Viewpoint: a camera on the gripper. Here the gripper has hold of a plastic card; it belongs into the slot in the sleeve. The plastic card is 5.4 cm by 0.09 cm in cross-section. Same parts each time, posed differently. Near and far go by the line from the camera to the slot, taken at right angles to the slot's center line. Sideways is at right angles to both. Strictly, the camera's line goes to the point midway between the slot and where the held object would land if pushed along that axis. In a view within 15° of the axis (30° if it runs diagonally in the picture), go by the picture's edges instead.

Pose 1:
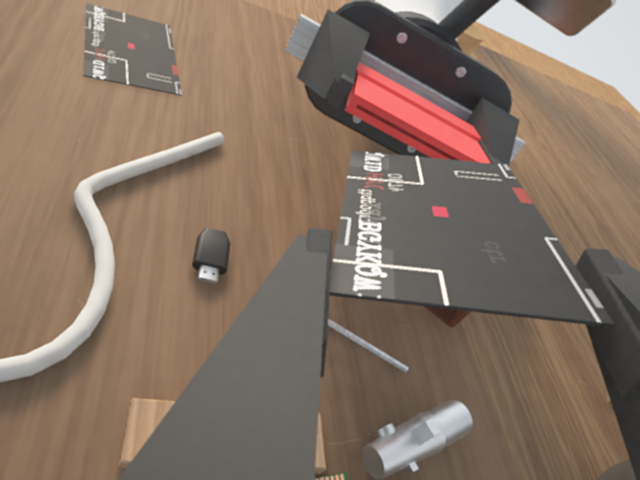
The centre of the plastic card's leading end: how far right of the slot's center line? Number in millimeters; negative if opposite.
0.7
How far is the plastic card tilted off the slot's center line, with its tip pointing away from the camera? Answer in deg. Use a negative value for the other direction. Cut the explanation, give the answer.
0
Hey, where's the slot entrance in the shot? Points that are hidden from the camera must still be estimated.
x=421, y=141
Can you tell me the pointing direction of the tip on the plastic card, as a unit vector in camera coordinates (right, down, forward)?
[0.11, -0.49, 0.86]

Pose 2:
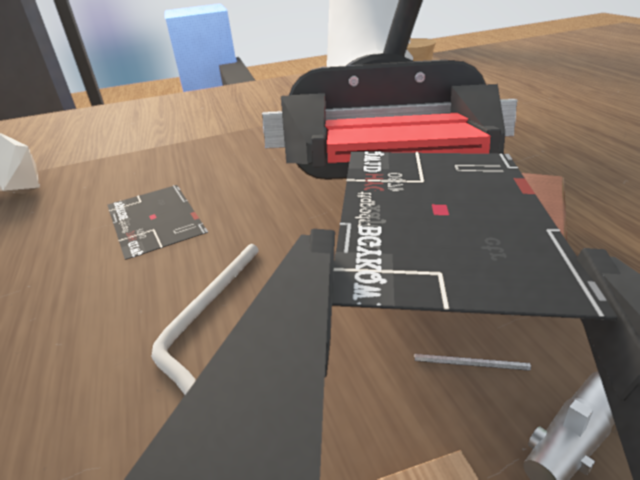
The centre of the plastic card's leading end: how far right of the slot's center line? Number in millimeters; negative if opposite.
5.4
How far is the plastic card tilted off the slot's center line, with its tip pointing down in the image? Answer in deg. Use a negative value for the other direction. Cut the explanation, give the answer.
-9
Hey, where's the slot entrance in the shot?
x=407, y=149
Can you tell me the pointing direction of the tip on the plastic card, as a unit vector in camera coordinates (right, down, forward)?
[0.11, -0.51, 0.85]

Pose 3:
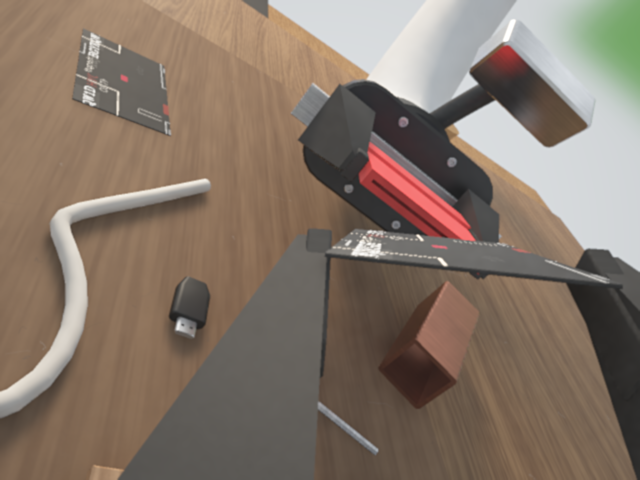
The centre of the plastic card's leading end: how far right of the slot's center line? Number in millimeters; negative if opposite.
-2.1
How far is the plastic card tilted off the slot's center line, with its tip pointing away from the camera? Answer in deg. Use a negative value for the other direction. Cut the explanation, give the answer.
18
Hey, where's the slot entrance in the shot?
x=427, y=223
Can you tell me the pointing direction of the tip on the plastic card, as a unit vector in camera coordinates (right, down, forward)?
[0.15, -0.08, 0.99]

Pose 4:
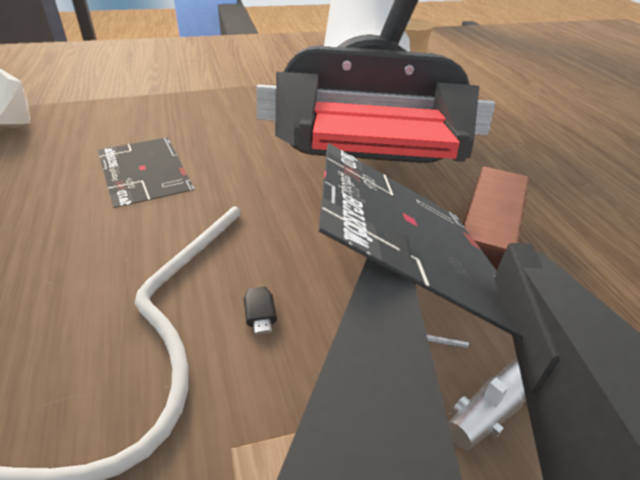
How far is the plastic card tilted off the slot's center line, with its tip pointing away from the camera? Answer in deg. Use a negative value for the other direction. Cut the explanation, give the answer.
5
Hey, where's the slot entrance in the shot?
x=385, y=145
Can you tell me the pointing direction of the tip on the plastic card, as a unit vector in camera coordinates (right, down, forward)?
[0.03, -0.37, 0.93]

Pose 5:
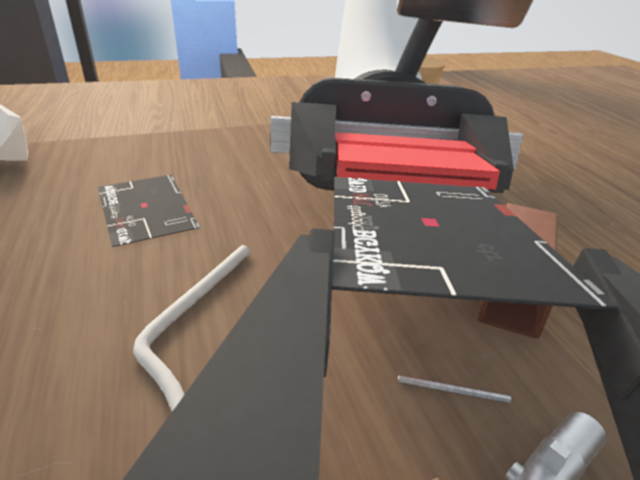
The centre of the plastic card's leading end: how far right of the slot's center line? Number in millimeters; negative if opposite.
-4.3
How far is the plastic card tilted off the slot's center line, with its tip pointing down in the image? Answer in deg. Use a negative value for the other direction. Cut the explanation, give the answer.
0
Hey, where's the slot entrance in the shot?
x=417, y=174
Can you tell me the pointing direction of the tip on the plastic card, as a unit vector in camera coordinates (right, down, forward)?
[0.03, -0.37, 0.93]

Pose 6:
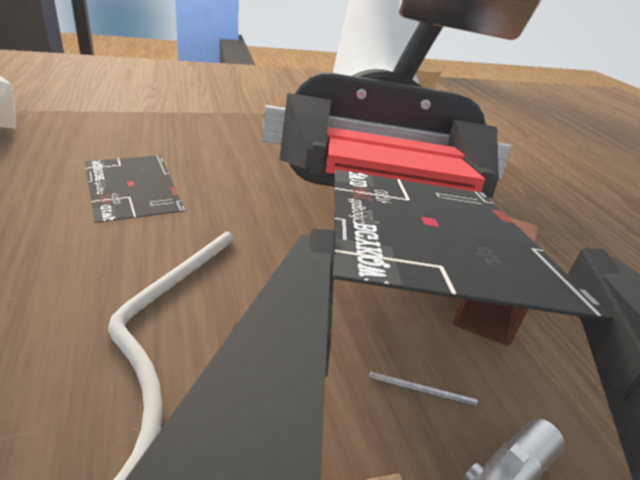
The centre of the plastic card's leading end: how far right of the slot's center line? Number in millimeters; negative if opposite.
0.0
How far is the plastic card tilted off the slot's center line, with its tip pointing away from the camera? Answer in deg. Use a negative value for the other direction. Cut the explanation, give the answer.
0
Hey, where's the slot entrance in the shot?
x=405, y=175
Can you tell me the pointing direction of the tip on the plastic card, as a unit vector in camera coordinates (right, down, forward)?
[0.03, -0.37, 0.93]

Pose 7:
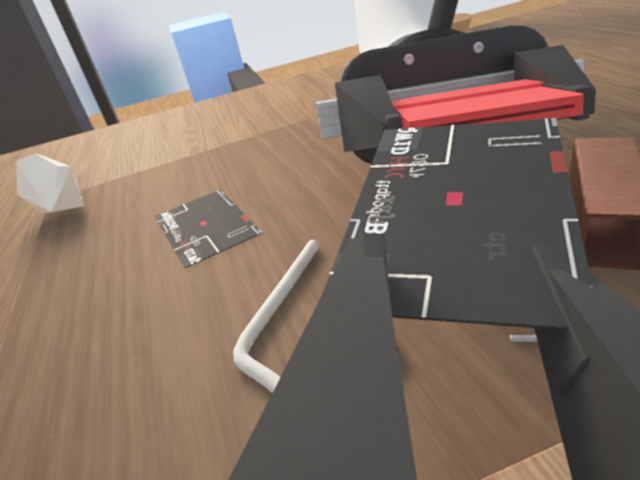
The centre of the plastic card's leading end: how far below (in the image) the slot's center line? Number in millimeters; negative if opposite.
6.2
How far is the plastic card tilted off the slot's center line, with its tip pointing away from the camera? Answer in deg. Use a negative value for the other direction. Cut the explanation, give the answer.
6
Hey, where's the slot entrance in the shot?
x=494, y=118
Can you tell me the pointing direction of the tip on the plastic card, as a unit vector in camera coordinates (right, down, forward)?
[0.28, -0.63, 0.73]
